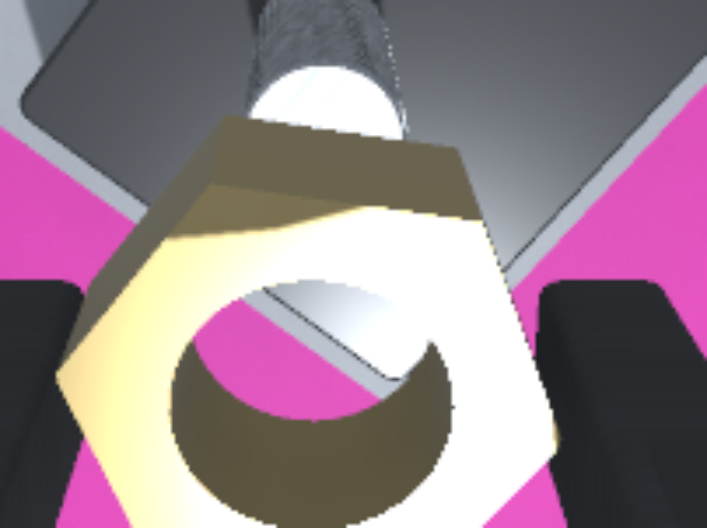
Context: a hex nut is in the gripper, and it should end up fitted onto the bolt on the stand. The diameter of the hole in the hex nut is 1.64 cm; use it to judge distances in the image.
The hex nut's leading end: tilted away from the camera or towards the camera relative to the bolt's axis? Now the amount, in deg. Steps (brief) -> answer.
Leading end at x=311, y=312
10 mm back along its center line: x=311, y=381
If it were straight, that would be at x=311, y=381
The difference has a component of 0.0 px away from the camera
At about 14.84 px/mm, that's 0.0 / 14.84 = 0.0 mm
Its rear end leans asin(0.0 / 10) = 0° that way
So: 0°

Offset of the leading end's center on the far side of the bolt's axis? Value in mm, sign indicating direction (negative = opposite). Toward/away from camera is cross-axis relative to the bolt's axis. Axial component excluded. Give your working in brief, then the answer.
Leading end at x=311, y=312, bolt at x=323, y=142
Gap along the axis ≈ 38.7 mm
Pushed straight on, it lands at x=311, y=139
Its miss has a component of 2.8 px towards the camera
Scale that way ≈ 10.32 px/mm
Offset = 2.8 / 10.32 = 0.3 mm
So: -0.3

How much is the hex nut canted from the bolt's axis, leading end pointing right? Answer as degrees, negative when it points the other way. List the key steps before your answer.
Leading end at x=311, y=312
10 mm back along its center line: x=311, y=381
If it were straight, that would be at x=311, y=381
The difference has a component of 0.0 px right
At about 16.69 px/mm, that's 0.0 / 16.69 = 0.0 mm
Its rear end leans asin(0.0 / 10) = 0° that way
So: 0

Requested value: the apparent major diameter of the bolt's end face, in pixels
156 px

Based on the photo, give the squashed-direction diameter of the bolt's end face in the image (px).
148 px

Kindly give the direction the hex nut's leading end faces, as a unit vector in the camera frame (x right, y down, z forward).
[0.00, -0.40, 0.92]

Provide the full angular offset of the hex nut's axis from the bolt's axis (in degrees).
0°
